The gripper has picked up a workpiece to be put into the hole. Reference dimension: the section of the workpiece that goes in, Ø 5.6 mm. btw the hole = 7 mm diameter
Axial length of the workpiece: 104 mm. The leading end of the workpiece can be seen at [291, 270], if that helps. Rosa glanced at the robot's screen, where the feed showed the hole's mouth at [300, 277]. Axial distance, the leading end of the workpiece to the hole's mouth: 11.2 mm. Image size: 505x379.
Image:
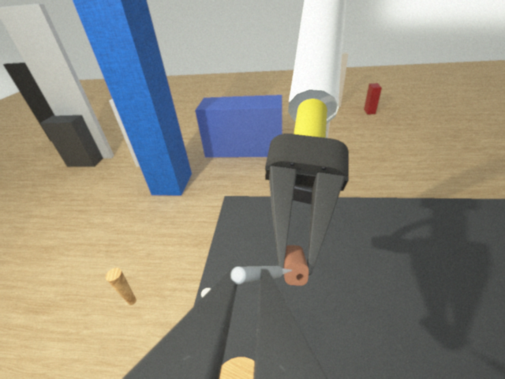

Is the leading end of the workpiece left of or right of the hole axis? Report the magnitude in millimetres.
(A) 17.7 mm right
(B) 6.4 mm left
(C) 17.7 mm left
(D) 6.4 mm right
B
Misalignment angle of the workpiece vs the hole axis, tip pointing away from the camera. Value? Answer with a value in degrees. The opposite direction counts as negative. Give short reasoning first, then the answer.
Tip at [291, 270]
50 mm back along its center line: [272, 272]
If it were straight, that would be at [297, 309]
The difference has a component of 33.1 px toward the camera
At about 1.33 px/mm, that's 33.1 / 1.33 = 24.9 mm
Its tail end leans asin(24.9 / 50) = 30° that way, so its tip points away from the camera
Answer: 30
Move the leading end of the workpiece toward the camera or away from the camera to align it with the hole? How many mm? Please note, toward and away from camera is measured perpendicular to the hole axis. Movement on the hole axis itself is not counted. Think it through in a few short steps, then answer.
Tip at [291, 270], hole at [300, 277]
Gap along the axis ≈ 11.2 mm
Pushed straight in, it lands at [290, 263]
Its miss has a component of 14.5 px toward the camera
Scale that way ≈ 1.01 px/mm
Offset = 14.5 / 1.01 = 14.4 mm
Answer: Away, 14.4 mm
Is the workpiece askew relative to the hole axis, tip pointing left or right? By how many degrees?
Right, 14°
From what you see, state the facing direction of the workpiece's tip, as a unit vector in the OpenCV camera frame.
[0.39, 0.25, 0.88]
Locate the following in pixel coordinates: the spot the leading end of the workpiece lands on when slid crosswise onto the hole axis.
[301, 284]
